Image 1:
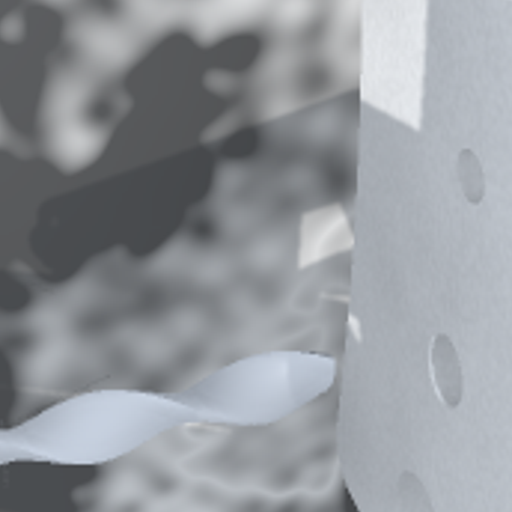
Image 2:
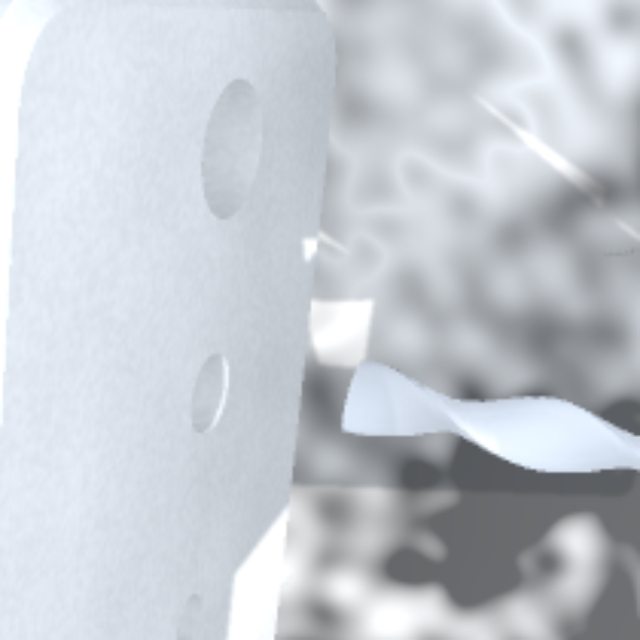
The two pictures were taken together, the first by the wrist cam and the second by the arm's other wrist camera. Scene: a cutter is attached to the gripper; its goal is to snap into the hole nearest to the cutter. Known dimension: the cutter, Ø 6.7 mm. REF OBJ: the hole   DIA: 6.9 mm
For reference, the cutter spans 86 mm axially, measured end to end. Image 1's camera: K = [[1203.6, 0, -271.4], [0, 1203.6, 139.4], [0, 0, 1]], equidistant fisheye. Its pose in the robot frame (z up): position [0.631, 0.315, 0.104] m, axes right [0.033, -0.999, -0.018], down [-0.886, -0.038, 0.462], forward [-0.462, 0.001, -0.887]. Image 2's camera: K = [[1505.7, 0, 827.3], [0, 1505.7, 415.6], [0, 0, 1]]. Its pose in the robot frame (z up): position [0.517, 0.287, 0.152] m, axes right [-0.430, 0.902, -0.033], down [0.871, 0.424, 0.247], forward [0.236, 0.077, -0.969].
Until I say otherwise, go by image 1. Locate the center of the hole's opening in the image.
(445, 370)
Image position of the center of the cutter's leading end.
(325, 372)
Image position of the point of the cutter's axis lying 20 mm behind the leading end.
(130, 419)
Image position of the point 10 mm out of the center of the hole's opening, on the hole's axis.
(352, 395)
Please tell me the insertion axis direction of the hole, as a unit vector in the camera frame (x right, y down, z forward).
[0.98, -0.19, -0.12]
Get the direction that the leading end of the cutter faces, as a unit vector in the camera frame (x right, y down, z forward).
[0.98, -0.19, -0.10]
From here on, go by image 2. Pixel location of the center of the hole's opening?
(210, 394)
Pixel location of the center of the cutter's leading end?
(352, 395)
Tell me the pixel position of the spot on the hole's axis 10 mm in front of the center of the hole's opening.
(323, 416)
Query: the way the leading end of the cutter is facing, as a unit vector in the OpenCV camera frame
[-0.98, -0.20, 0.00]
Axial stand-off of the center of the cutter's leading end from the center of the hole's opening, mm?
10.8 mm
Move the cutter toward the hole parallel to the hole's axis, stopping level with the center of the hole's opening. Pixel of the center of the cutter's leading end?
(234, 372)
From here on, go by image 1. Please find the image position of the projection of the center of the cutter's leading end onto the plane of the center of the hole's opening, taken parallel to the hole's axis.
(423, 347)
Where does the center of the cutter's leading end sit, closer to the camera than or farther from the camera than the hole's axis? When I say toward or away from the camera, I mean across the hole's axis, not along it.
Farther
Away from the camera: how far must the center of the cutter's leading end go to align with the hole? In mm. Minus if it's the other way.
-4.1
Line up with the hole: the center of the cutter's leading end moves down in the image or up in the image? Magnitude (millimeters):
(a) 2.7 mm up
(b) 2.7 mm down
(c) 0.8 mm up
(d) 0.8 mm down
b
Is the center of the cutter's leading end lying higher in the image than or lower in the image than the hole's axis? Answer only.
Higher
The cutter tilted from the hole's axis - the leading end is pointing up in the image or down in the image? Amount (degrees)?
1° up
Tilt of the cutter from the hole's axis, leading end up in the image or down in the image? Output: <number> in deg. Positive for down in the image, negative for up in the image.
-1
